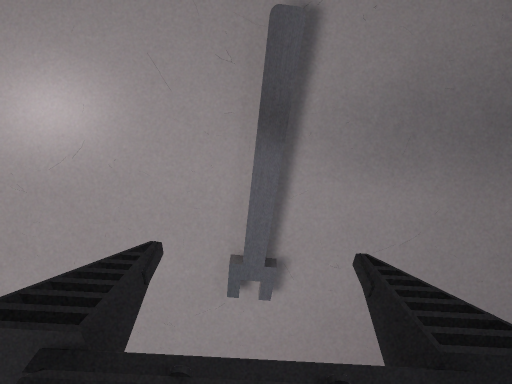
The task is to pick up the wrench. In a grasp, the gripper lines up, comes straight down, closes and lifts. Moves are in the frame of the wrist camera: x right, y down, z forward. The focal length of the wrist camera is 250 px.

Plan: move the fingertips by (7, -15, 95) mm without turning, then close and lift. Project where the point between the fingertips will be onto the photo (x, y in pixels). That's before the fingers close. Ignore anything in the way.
(266, 205)

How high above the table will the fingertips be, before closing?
4 mm

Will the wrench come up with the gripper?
Yes
